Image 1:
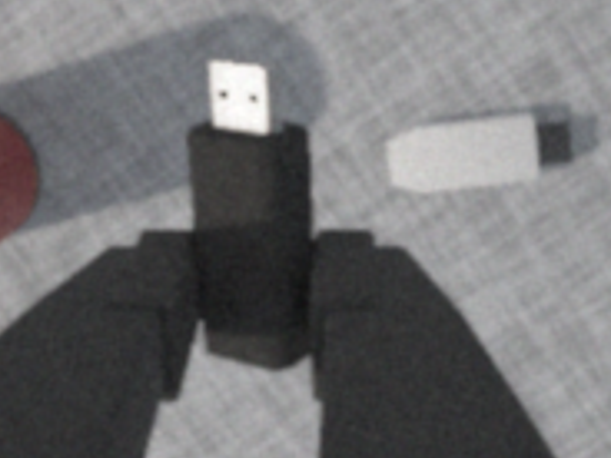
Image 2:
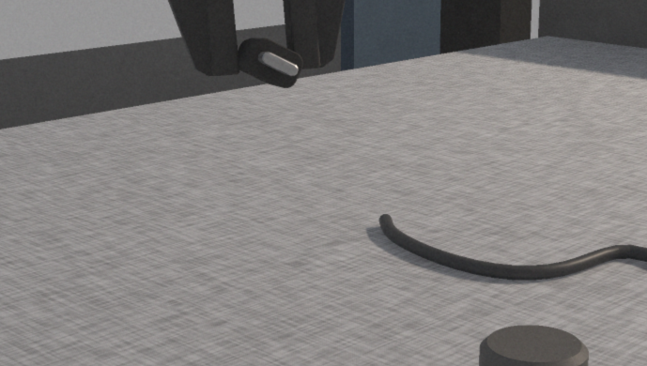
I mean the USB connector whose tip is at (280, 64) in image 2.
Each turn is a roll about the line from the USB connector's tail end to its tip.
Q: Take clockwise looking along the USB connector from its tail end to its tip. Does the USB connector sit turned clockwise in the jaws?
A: no

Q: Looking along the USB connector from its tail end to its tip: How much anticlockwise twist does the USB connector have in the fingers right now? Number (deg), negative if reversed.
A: 30
